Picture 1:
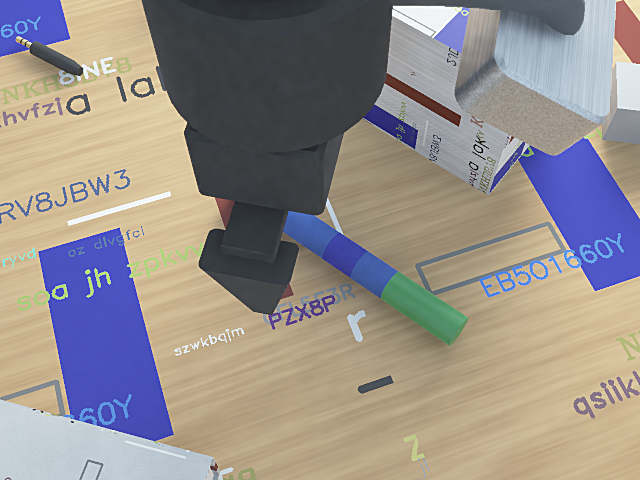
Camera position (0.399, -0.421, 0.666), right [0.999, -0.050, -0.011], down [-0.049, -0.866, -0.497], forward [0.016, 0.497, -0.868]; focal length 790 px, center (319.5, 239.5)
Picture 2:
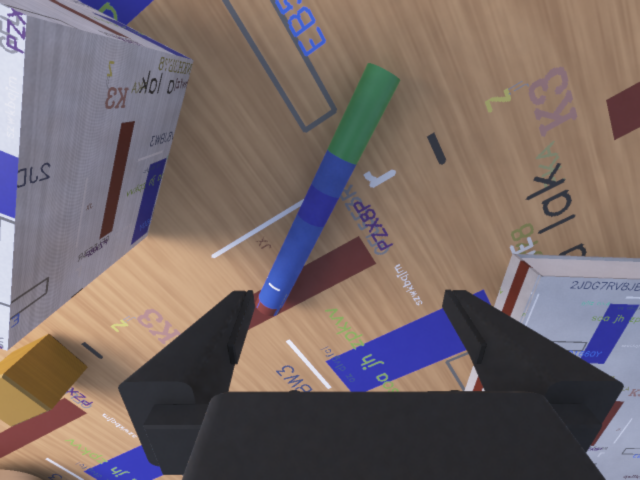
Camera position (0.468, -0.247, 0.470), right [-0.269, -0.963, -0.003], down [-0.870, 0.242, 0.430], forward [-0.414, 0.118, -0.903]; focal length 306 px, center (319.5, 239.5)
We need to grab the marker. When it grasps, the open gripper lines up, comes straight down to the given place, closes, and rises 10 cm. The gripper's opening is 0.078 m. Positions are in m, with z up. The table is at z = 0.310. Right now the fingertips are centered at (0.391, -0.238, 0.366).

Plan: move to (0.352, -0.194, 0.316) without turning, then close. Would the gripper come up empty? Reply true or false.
true
